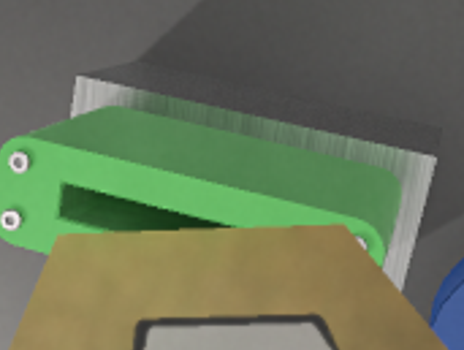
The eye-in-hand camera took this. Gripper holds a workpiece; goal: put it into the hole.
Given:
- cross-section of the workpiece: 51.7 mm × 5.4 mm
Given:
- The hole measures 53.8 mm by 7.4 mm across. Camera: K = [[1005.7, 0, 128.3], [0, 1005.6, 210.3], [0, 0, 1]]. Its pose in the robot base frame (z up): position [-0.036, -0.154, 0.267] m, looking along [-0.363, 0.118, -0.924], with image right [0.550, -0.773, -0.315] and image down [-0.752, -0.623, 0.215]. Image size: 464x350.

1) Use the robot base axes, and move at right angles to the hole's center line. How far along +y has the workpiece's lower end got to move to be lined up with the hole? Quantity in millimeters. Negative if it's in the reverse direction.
4.7
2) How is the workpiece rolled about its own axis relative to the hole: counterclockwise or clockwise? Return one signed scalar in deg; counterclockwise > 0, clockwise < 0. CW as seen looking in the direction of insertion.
13
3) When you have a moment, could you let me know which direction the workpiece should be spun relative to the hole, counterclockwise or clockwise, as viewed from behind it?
Clockwise
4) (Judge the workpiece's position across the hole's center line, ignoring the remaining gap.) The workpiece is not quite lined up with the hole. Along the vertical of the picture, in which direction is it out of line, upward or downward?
Upward
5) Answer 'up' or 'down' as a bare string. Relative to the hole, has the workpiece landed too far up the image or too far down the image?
up
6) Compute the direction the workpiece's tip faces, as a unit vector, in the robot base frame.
[-0.18, 0.22, -0.96]
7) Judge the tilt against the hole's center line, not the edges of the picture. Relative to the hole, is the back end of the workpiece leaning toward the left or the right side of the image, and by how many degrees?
Toward the right side, 17 degrees
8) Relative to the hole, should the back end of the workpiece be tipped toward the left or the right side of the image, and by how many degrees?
Toward the left side, 17 degrees
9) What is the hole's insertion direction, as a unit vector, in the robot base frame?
[0.00, 0.00, -1.00]
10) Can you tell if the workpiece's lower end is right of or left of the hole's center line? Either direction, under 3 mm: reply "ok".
Right
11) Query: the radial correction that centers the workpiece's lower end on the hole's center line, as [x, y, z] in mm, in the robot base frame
[-6.5, 4.7, 0.0]
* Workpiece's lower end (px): [200, 243]
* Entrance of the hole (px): [183, 232]
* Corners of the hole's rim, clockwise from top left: [63, 183], [320, 249], [312, 285], [57, 217]
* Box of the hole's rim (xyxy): [57, 183, 320, 285]
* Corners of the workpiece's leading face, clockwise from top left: [57, 234], [344, 223], [344, 252], [59, 262]
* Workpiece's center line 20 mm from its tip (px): [205, 272]
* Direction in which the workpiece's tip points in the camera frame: [0.03, -0.21, 0.98]
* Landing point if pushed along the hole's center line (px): [221, 222]
